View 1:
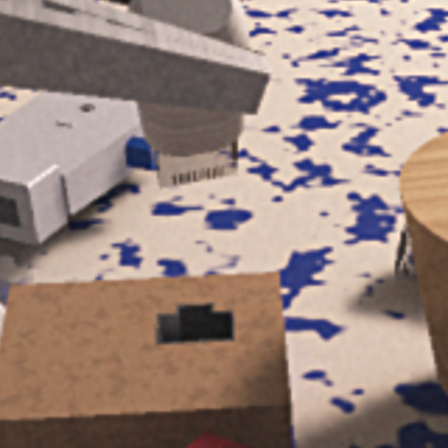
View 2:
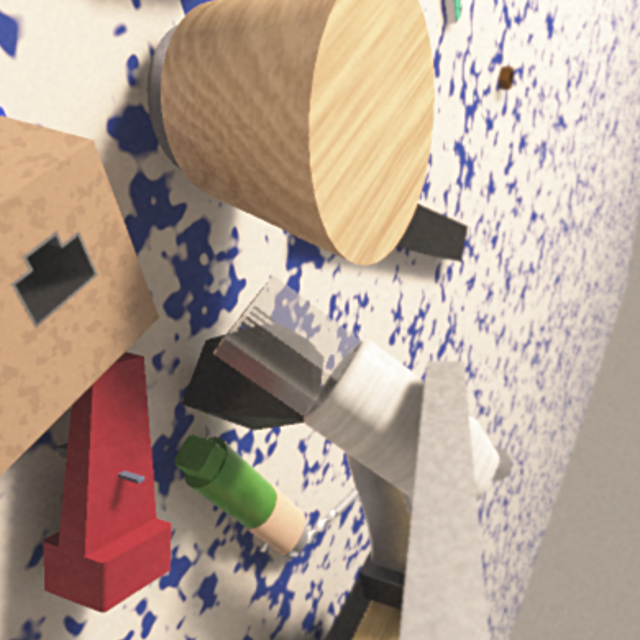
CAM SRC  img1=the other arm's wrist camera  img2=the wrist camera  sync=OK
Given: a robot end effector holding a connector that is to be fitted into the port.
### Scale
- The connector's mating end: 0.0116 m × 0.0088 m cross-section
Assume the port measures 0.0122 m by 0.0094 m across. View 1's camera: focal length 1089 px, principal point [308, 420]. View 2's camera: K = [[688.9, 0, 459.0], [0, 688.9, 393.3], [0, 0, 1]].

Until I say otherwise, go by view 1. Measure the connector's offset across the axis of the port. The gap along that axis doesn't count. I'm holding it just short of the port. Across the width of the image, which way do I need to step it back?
To the left.
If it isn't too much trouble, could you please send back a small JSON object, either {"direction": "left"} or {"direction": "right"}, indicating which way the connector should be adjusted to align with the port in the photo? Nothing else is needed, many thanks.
{"direction": "left"}
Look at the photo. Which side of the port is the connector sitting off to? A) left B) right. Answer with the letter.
B
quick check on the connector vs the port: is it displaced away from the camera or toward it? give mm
away from the camera, 2.3 mm
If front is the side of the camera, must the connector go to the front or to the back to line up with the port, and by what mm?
To the front, 2.3 mm.
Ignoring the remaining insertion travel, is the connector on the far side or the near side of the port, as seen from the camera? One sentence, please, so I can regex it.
It is on the far side.
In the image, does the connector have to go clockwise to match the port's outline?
Yes.
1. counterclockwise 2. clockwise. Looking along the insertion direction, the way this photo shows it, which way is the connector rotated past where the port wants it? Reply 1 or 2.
1
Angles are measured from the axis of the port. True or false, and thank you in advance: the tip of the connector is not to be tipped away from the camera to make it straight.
True
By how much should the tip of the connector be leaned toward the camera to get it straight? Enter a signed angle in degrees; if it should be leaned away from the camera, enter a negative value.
34°
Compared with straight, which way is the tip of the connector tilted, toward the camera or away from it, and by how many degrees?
Away from the camera, 34°
